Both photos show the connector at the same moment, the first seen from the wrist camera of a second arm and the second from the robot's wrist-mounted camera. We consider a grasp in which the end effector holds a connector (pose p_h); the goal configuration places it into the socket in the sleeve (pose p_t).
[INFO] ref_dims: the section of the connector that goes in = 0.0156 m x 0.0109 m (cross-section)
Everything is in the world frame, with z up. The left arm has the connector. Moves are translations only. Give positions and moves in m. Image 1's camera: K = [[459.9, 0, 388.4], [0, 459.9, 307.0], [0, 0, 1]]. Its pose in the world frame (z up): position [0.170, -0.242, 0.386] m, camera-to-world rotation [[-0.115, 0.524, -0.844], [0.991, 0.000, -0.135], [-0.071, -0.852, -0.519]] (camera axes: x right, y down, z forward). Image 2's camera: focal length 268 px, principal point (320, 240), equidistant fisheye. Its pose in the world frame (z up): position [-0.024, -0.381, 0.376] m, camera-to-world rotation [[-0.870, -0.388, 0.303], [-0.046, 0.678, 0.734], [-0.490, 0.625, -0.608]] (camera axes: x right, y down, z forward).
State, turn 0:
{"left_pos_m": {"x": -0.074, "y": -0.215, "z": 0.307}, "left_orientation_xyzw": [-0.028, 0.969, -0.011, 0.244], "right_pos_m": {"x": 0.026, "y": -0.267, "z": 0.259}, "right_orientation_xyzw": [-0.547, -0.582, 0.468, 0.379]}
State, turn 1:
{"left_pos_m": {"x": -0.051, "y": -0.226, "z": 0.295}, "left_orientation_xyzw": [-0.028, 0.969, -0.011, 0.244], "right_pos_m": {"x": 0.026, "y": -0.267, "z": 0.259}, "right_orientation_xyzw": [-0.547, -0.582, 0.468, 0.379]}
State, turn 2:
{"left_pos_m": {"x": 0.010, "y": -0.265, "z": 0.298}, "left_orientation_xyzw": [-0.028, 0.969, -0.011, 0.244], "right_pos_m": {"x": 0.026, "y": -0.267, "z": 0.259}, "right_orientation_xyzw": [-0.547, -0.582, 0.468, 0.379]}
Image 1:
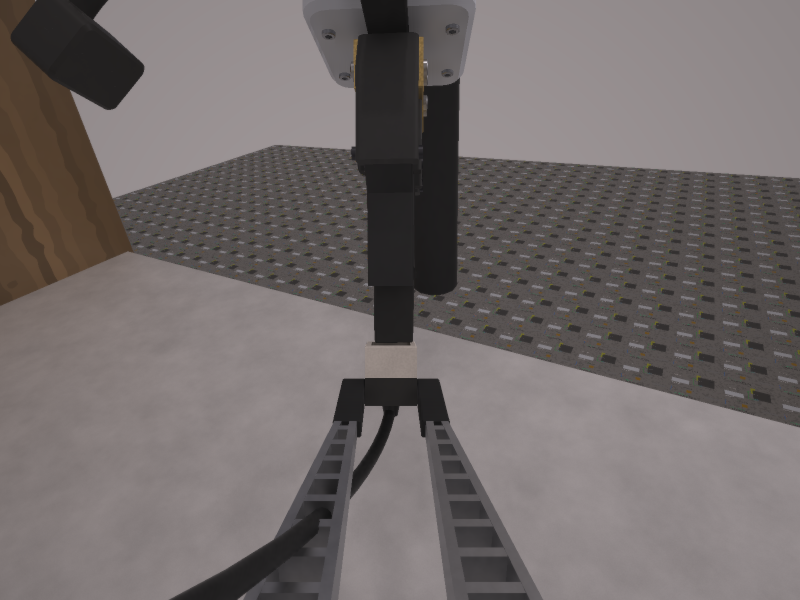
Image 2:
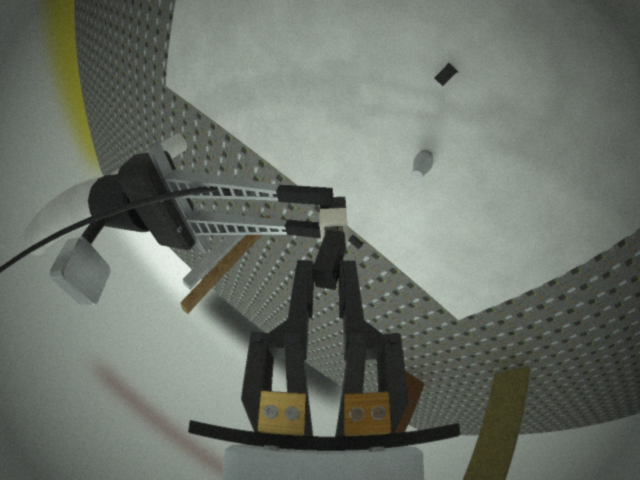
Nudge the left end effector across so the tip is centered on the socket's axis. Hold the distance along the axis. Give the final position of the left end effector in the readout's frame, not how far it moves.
{"x": 0.011, "y": -0.266, "z": 0.299}
